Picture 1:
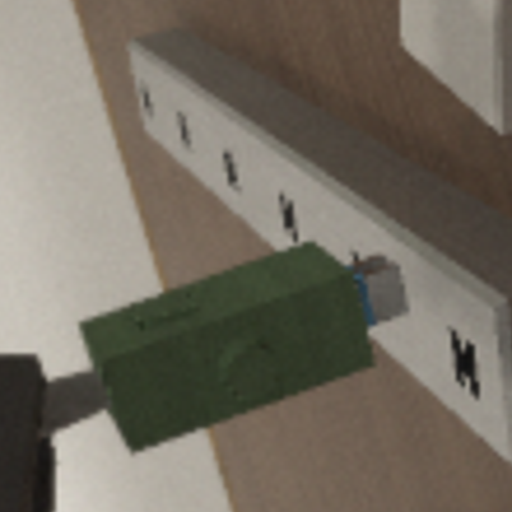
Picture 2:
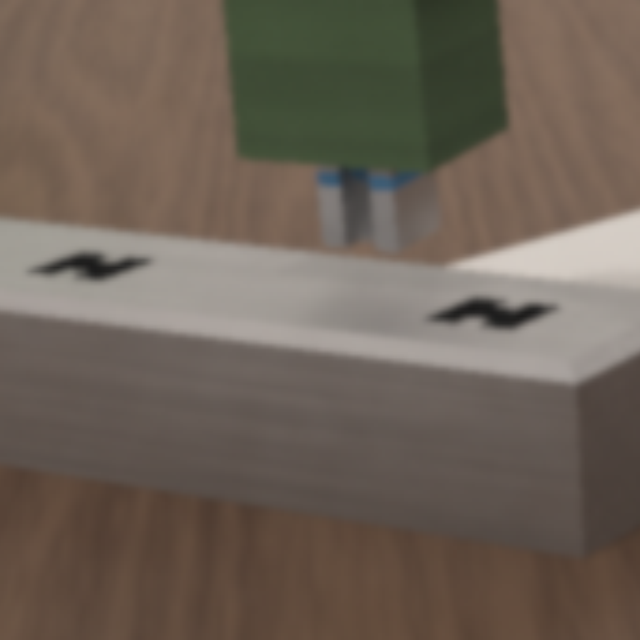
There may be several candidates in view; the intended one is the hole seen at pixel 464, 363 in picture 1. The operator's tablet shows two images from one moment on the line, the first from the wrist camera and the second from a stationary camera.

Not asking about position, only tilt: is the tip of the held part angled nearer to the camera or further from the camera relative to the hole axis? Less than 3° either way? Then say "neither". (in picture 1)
neither
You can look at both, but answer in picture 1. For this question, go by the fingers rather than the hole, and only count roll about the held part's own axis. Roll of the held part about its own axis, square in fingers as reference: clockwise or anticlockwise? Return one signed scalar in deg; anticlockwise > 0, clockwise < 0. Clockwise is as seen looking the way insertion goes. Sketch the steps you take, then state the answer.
Across its tip, its midline runs from (390, 258) to (401, 305)
Square in the fingers, that would run from (394, 263) to (397, 300)
So it's rolled about 26° anticlockwise
Answer: +26
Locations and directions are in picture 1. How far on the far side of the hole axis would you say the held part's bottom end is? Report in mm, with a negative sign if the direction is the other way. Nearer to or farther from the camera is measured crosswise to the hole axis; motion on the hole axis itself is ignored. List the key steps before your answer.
Picture 1: tip at (395, 282), hole at (464, 363)
Picture 2: tip at (382, 237), hole at (493, 313)
Let g be the gap along the axis, d the offset away from picture 1's camera, and s the offset downward in picture 1
s ≈ -10.4 mm
In picture 1 it looks 4.8 mm out along the axis: 0.95 g + 0.32 d + 0.01 s = 4.8
In picture 2 it looks -7.0 mm across the axis (right is positive): -0.99 d - 0.13 s = -7.0
Solving: g = 2.3 mm, d = 8.4 mm
Answer: +8.4
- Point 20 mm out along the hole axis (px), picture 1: (285, 415)
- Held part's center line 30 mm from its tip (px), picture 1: (140, 374)
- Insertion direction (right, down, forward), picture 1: [0.95, -0.28, 0.15]
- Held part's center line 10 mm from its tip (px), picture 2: (368, 87)
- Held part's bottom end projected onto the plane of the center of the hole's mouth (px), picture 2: (384, 273)
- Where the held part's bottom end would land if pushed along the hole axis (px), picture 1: (415, 276)
